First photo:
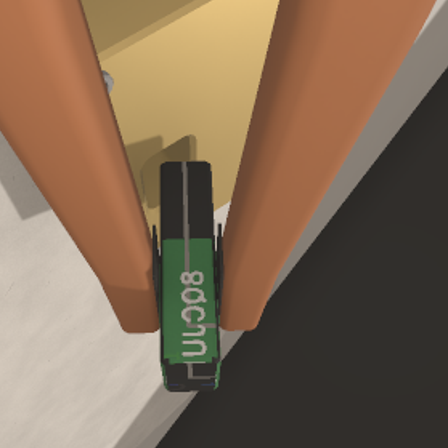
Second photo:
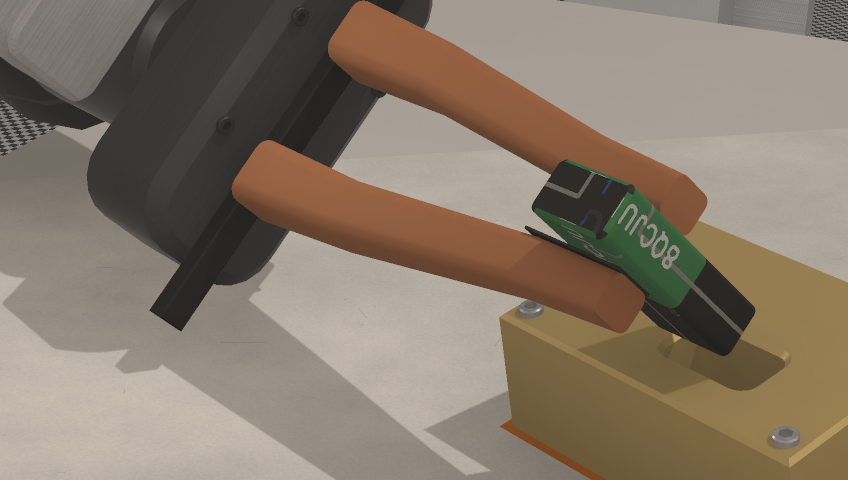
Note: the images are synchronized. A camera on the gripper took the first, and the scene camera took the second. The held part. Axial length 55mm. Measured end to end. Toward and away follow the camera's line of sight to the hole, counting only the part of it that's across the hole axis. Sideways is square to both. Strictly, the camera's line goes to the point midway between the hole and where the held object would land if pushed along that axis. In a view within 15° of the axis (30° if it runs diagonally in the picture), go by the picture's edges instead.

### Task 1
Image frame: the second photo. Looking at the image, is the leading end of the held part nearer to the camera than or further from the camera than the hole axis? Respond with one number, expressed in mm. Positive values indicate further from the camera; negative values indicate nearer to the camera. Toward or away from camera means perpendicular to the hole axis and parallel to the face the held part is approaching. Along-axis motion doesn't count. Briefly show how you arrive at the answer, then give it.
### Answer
The second photo: tip at [707, 318], hole at [723, 353]
The first photo: tip at [185, 186], hole at [170, 177]
Let g be the gap along the axis, d the offset away from the second photo's camera, and s the offset to the right in the second photo
s ≈ -3.2 mm
In the second photo it looks 7.9 mm out along the axis: 0.82 g + 0.57 d = 7.9
In the first photo it looks 1.6 mm across the axis (right is positive): 0.92 d + 0.4 s = 1.6
Solving: g = 7.5 mm, d = 3.1 mm
So: 3.1
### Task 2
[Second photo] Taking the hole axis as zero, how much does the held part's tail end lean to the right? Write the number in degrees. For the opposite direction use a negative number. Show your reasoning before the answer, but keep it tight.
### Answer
Tip at [707, 318]
50 mm back along its center line: [591, 207]
If it were straight, that would be at [696, 119]
The difference has a component of 107.3 px to the left
At about 4.88 px/mm, that's 107.3 / 4.88 = 22.0 mm
Its tail end leans asin(22.0 / 50) = 26° that way, so its tip points to the right
So: -26
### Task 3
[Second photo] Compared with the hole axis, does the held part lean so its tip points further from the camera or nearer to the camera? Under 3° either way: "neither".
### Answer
Further
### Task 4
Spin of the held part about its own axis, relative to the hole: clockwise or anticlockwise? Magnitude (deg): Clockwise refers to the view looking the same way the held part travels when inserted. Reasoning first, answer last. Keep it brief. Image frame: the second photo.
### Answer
Across its tip, its midline runs from [693, 339] to [720, 296]
Matched to the hole, that would run from [694, 339] to [720, 296]
So it's rolled about 1° clockwise
So: Clockwise, 1°
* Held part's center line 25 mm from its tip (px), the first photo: [188, 267]
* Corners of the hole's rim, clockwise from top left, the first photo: [143, 164], [192, 134], [193, 188], [150, 215]
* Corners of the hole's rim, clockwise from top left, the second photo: [657, 348], [704, 317], [791, 357], [743, 390]
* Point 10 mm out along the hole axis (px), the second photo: [721, 315]
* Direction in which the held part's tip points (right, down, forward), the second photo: [0.58, 0.48, 0.66]
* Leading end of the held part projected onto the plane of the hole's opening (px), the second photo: [708, 345]
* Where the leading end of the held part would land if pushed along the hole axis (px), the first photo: [169, 168]
